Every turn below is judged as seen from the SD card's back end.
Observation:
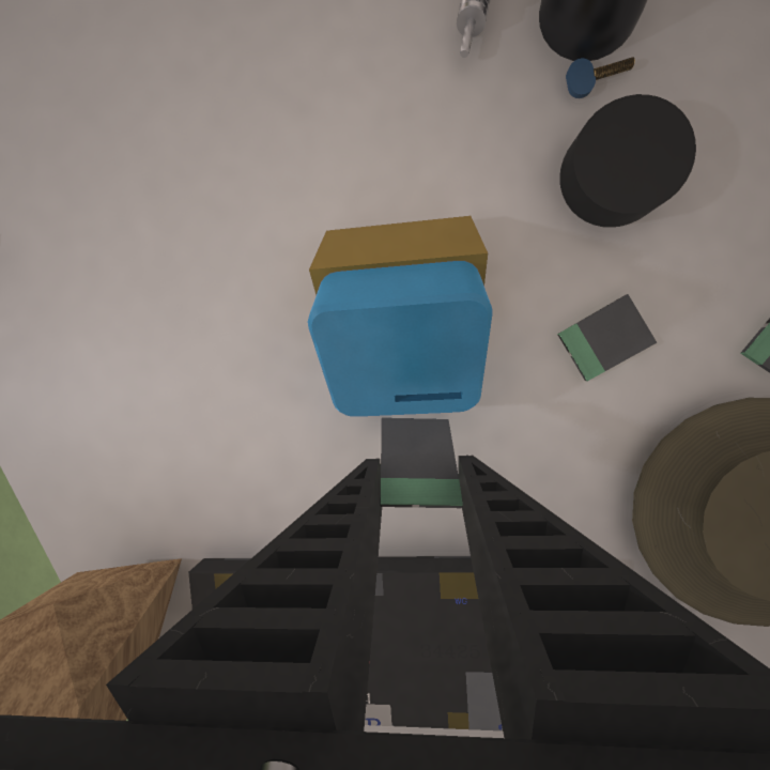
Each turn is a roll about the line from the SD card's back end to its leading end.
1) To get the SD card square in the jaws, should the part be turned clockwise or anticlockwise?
Anticlockwise
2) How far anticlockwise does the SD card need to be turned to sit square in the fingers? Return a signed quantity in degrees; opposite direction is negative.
8
